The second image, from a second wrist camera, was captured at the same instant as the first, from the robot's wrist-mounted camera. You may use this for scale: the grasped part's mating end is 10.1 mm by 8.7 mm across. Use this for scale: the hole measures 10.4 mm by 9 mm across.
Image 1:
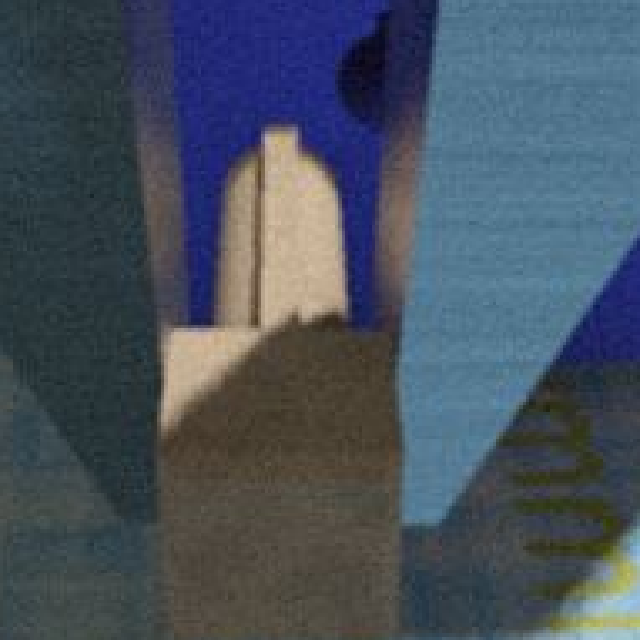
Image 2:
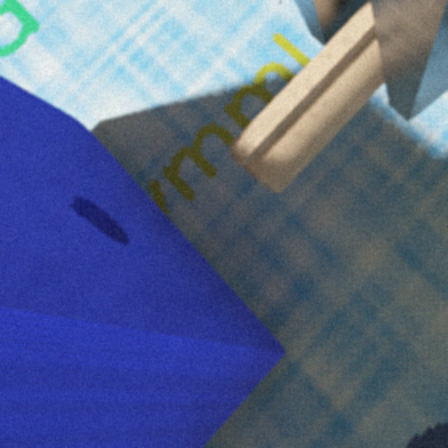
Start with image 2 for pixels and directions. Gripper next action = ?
Swing the grasped part's rear end 4° farther from the camera, pivoting on its tip. Move the grasped part 9 mm left and 4 mm farther from the camera. Then slide it straight in.
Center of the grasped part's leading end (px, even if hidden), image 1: (280, 194)
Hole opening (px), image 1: (389, 80)
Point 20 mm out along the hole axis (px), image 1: (415, 186)
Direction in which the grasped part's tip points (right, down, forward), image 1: [0.00, -0.55, 0.84]
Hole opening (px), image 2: (101, 220)
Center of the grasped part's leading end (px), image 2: (253, 170)
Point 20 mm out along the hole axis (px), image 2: (215, 102)
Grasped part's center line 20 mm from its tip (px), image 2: (363, 55)
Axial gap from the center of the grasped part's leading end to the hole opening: 17 mm
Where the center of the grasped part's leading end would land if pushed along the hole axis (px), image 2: (155, 276)
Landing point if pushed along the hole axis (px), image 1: (272, 103)
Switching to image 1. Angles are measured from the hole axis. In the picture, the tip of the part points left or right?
right
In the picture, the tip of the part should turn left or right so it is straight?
left
